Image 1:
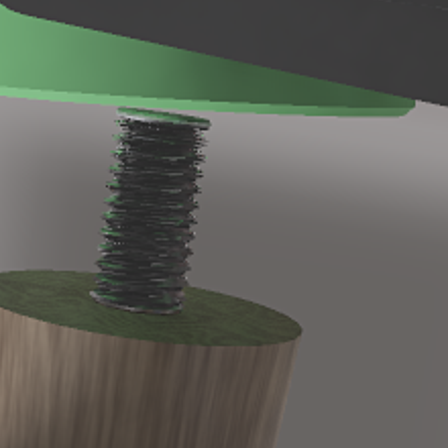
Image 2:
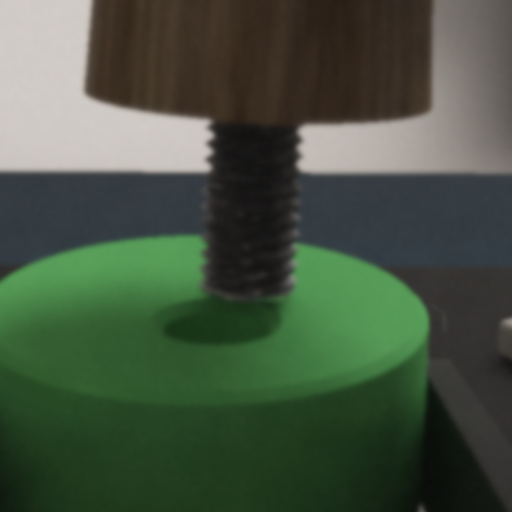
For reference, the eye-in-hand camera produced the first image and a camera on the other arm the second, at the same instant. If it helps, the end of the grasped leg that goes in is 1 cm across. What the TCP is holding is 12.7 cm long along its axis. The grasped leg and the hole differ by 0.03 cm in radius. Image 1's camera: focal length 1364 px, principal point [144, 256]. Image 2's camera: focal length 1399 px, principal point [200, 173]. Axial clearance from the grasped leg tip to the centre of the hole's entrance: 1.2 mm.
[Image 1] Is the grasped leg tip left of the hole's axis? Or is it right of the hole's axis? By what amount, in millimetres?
left, 6.1 mm

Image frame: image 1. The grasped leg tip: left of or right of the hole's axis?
left

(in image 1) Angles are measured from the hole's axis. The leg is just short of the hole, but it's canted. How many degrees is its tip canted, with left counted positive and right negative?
-5°

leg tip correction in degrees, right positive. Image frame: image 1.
-5
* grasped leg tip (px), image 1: [164, 113]
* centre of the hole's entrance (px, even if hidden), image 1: [225, 105]
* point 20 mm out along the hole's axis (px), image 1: [212, 301]
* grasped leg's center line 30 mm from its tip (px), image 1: [123, 402]
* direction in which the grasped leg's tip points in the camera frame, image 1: [0.14, -0.98, -0.15]
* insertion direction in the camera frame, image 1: [0.06, -0.99, -0.15]
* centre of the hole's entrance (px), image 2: [217, 320]
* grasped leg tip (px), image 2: [246, 290]
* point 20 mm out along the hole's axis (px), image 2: [217, 119]
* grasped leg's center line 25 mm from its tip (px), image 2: [259, 42]
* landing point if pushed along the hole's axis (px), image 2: [246, 301]
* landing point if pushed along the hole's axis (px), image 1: [164, 101]

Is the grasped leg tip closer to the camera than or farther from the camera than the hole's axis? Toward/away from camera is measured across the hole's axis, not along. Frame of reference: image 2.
farther

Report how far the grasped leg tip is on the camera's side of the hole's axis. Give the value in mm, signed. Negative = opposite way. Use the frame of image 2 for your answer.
-5.3

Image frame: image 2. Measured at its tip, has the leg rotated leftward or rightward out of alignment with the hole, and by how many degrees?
Leftward, 2°

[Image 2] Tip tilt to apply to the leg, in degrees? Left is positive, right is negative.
-2°
